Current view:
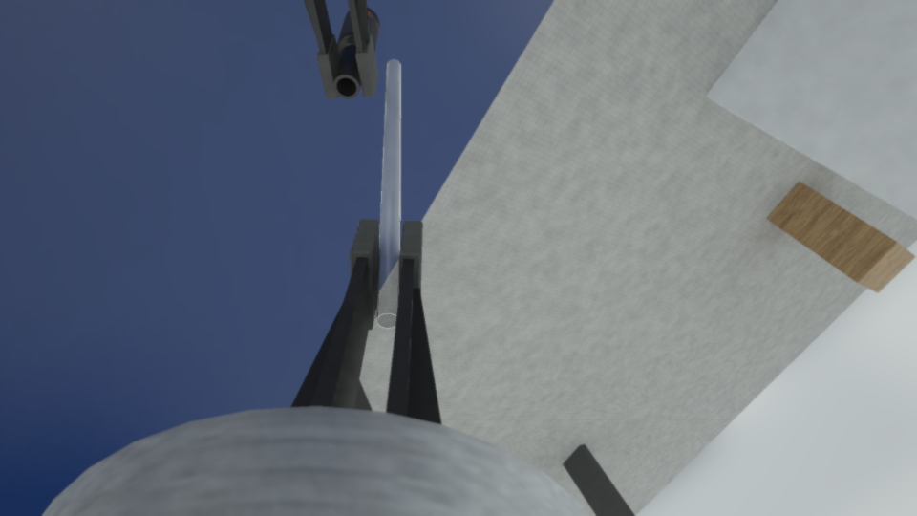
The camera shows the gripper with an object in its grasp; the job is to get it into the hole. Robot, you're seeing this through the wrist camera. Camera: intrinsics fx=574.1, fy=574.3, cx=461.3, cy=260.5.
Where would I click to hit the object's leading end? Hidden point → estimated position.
[394, 66]

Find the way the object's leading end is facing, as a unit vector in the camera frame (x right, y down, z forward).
[-0.07, -0.70, 0.71]

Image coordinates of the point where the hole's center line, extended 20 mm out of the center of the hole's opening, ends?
[340, 109]

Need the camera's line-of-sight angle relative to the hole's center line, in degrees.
29

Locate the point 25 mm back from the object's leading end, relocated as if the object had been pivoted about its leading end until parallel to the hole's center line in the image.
[390, 94]

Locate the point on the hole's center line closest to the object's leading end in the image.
[344, 94]

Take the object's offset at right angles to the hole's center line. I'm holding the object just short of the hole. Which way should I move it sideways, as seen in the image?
Left.

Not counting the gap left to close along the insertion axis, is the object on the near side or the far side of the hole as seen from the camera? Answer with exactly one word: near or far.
near

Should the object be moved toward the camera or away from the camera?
away from the camera

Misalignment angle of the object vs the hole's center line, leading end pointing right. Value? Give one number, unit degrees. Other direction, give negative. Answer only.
-3
